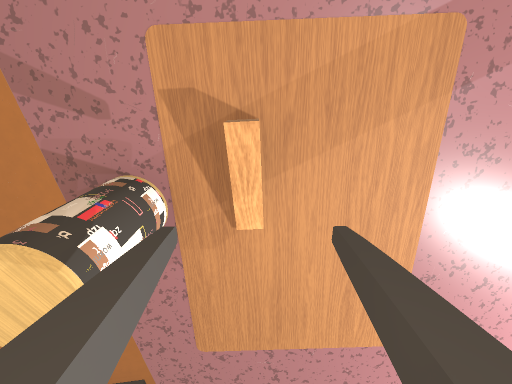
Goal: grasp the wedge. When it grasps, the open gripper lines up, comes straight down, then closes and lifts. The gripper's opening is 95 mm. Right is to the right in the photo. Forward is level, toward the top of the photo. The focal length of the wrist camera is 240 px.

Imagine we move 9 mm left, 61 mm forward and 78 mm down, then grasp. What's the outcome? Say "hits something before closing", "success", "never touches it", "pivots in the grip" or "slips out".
success

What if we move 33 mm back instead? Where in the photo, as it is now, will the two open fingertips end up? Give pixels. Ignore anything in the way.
(182, 278) and (326, 277)

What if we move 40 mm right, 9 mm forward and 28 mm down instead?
(243, 202) and (377, 202)

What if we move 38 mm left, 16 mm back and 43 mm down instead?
(148, 224) and (267, 224)

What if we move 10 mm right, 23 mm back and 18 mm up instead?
(190, 284) and (355, 284)
